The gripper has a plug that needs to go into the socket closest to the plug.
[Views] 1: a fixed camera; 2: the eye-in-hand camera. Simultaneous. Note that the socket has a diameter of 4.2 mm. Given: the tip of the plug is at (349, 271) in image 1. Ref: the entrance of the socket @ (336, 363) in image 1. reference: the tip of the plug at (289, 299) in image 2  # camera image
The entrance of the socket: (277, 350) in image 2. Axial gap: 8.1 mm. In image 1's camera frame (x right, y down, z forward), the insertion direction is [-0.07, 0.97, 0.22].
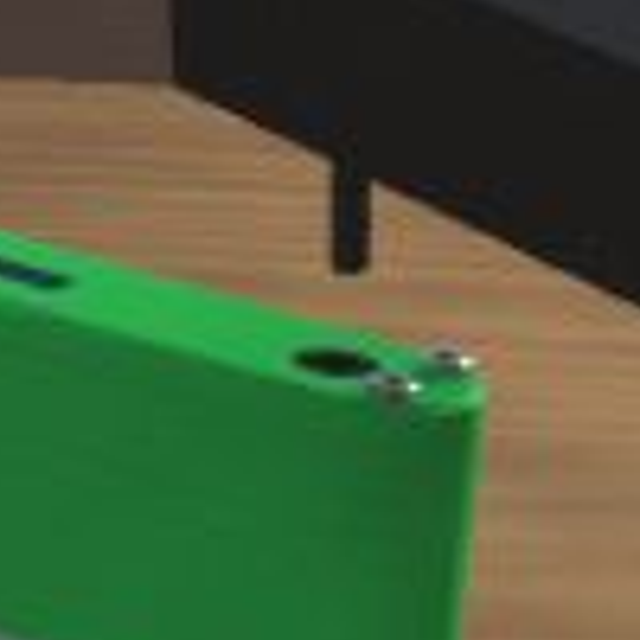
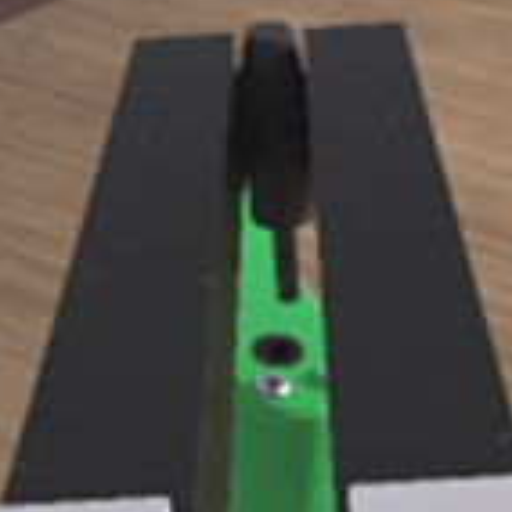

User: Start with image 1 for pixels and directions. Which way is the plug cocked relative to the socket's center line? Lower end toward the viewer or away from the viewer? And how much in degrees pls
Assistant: Away, 6°
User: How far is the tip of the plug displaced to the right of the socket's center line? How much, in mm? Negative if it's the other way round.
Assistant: 0.4
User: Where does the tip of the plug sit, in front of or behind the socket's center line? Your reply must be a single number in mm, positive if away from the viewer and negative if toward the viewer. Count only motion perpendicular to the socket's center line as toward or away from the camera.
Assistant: 1.2
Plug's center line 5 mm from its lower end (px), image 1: (350, 217)
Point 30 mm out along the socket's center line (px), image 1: (368, 30)
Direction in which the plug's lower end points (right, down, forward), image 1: [0.03, 0.95, 0.32]
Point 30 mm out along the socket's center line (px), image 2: (291, 160)
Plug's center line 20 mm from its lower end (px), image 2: (279, 174)
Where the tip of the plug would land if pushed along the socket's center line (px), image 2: (285, 348)
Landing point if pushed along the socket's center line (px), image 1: (341, 359)
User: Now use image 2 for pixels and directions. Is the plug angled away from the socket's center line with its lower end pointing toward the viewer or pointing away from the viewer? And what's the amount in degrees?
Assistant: Away, 2°
